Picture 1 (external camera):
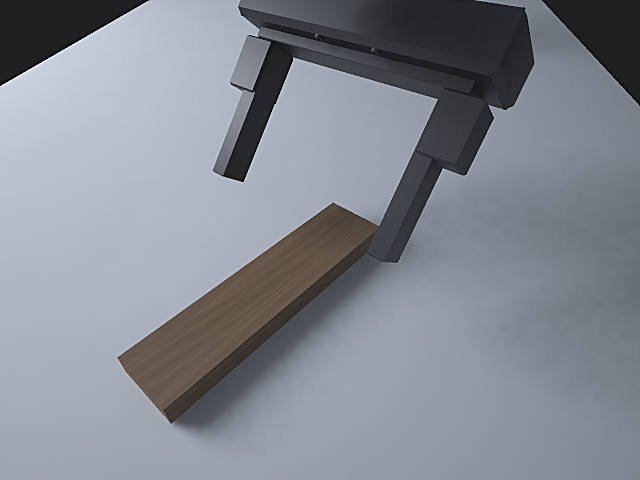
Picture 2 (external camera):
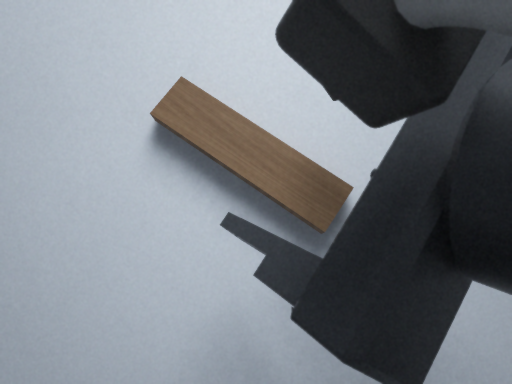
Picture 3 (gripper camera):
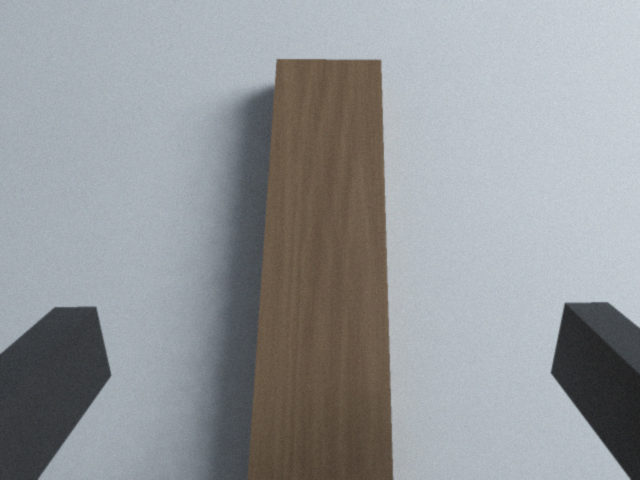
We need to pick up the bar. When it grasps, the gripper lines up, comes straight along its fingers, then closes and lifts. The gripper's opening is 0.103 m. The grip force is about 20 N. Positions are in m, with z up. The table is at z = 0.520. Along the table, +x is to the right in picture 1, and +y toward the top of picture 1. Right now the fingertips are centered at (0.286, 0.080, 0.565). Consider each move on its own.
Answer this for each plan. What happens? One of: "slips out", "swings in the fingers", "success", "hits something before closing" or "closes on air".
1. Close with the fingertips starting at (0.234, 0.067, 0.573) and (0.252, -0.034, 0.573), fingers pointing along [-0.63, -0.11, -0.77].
closes on air
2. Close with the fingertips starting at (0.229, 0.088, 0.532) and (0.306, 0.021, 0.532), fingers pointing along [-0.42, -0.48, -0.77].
success
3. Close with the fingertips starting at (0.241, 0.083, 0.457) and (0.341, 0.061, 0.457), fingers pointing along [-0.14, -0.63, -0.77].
hits something before closing
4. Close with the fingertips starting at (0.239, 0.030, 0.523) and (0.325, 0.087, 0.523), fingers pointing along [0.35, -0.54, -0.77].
hits something before closing
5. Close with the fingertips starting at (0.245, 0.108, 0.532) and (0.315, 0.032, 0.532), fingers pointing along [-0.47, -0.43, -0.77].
success
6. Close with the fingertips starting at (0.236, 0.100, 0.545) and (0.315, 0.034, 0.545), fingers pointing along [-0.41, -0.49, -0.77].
closes on air
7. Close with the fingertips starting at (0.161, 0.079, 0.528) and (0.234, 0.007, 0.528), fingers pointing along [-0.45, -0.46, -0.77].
hits something before closing
